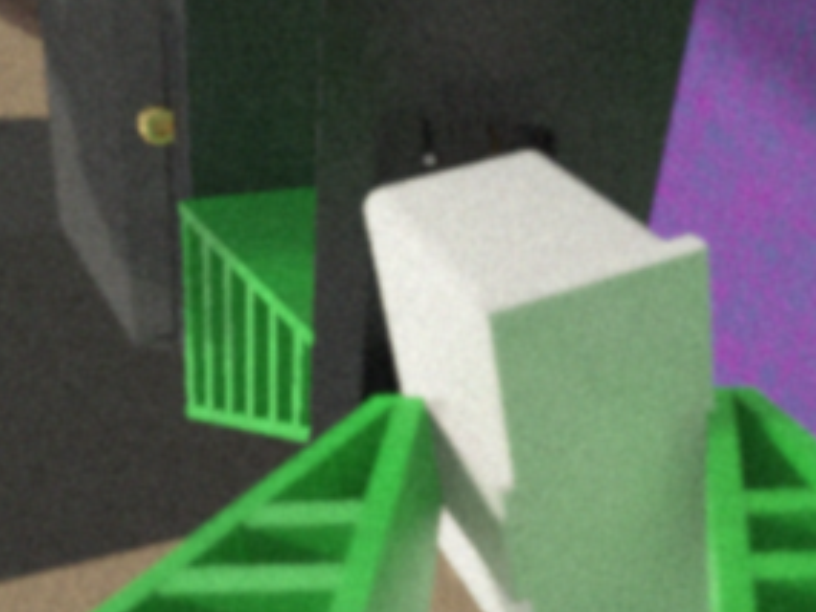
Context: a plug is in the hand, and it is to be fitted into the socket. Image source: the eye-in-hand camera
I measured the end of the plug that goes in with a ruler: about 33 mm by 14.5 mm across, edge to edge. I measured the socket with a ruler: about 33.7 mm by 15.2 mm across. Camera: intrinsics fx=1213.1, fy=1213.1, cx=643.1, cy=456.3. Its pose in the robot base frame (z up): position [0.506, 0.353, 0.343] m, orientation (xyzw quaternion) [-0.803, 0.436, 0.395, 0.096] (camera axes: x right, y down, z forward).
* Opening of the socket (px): (452, 292)
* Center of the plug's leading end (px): (484, 359)
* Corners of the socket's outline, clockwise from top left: (377, 106), (561, 127), (512, 443), (357, 436)
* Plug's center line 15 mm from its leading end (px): (564, 444)
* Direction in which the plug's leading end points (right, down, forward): [-0.48, -0.48, 0.73]
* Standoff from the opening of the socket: 13 mm
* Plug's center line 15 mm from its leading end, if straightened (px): (498, 472)
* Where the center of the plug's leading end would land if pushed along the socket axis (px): (475, 279)
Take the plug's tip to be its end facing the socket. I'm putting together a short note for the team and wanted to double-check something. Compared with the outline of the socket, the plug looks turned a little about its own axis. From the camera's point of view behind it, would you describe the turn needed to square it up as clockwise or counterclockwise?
Clockwise
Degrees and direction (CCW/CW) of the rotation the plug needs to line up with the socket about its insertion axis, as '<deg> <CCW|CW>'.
13 CW
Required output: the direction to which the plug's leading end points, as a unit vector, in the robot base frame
[-0.18, 0.95, -0.23]
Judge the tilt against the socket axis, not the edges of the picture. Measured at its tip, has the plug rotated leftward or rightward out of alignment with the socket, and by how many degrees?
Leftward, 19°
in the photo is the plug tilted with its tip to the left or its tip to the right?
left
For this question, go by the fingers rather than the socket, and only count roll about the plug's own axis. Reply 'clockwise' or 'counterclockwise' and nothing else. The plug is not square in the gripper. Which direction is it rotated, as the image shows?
counterclockwise
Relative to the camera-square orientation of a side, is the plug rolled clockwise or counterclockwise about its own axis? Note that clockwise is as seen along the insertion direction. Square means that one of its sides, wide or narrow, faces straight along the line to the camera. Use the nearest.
Clockwise
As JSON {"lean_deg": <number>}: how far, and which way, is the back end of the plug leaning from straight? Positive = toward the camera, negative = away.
{"lean_deg": 5}
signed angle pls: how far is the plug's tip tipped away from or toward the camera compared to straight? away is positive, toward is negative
+5°
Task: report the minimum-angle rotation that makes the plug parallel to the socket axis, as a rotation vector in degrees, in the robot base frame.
[-17, -5, -9]
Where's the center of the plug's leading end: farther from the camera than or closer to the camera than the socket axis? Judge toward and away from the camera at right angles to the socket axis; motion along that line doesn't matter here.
Closer
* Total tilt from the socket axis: 20°
